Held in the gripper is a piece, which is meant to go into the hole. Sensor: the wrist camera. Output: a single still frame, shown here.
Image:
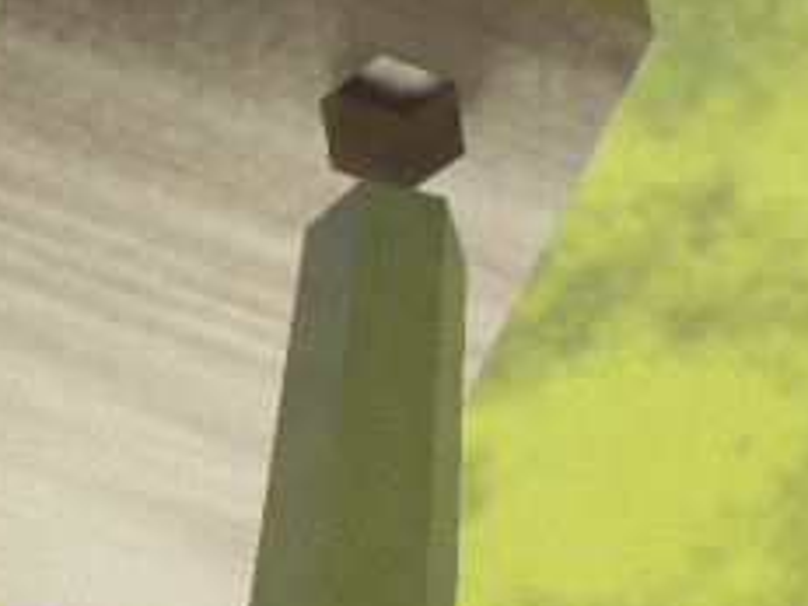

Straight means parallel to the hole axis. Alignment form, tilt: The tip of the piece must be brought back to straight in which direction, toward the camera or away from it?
The tip must be brought back 3° away from the camera.

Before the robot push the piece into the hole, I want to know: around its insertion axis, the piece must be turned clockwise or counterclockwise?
Clockwise

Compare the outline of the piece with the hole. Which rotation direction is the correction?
Clockwise
